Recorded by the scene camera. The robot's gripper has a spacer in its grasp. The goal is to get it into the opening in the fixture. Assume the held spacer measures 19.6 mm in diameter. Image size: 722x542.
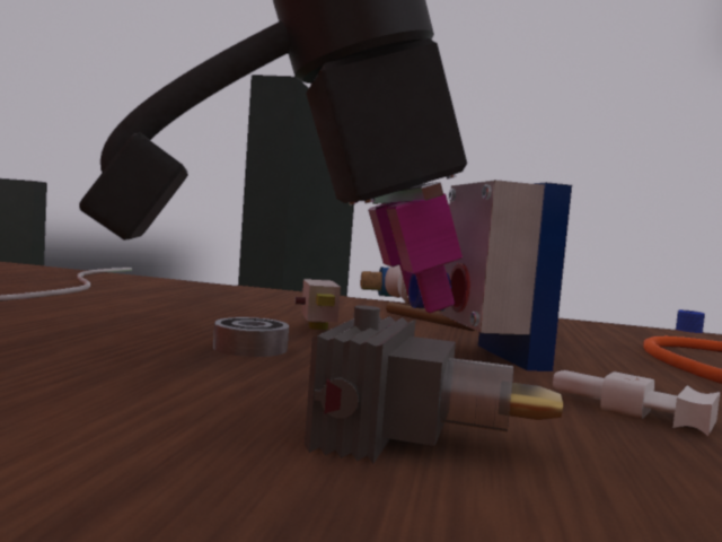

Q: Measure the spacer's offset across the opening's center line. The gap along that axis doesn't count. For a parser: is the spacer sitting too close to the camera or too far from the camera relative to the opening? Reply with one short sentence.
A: It is too far from the camera.

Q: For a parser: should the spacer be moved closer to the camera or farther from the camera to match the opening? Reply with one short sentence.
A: It should be moved closer to the camera.

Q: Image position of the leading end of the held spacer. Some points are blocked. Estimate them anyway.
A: [443, 291]

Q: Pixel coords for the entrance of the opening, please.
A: [457, 287]

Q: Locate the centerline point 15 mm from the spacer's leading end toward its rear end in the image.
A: [415, 288]

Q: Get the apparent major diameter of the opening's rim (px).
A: 40 px

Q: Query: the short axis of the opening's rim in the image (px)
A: 15 px

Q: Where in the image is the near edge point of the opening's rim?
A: [465, 288]

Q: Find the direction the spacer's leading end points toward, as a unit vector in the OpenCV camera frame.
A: [0.96, 0.09, 0.25]

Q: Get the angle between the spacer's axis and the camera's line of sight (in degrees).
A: 68 degrees

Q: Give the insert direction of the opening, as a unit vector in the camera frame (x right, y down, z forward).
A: [0.97, 0.06, 0.25]

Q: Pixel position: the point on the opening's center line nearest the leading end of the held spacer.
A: [445, 286]

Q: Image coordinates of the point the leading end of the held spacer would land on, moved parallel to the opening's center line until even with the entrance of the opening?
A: [455, 291]
